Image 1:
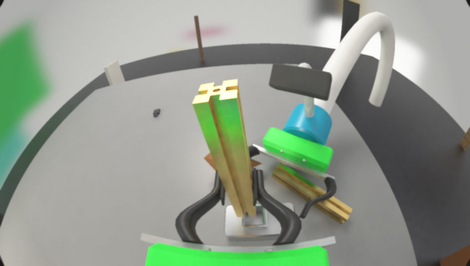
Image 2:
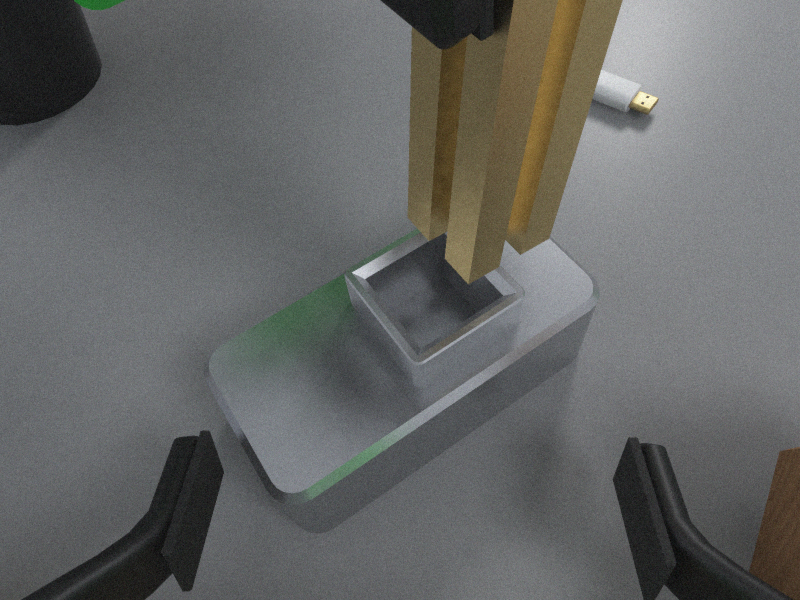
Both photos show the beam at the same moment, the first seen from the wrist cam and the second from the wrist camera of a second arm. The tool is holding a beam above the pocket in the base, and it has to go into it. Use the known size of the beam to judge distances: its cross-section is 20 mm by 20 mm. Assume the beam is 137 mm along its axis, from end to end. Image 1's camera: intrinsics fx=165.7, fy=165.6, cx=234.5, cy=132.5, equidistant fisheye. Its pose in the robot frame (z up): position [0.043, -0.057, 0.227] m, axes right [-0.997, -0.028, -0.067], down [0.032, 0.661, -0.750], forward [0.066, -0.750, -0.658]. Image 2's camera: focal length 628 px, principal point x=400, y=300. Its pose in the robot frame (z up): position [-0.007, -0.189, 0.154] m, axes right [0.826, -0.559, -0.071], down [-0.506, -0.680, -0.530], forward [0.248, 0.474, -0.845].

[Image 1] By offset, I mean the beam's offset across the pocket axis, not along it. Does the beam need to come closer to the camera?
Yes.

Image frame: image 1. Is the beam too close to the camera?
No.

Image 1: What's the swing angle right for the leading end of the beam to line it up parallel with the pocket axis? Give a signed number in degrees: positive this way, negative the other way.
-5

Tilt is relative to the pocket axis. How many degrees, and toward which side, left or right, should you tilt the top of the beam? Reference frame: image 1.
5 degrees, right
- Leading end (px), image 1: x=246, y=208
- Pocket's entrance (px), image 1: x=254, y=215
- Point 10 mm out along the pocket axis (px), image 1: x=254, y=212
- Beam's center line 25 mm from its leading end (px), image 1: x=243, y=198
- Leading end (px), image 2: x=477, y=228
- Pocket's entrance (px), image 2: x=432, y=282
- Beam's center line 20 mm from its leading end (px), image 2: x=489, y=150
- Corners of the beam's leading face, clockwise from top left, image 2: x=407, y=217, x=485, y=178, x=549, y=238, x=468, y=284
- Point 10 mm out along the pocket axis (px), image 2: x=431, y=255
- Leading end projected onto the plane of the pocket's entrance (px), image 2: x=475, y=271
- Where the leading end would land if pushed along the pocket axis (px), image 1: x=246, y=213

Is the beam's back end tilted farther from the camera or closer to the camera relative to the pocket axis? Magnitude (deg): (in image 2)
3° farther

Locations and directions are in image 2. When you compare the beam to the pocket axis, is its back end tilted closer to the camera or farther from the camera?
Farther
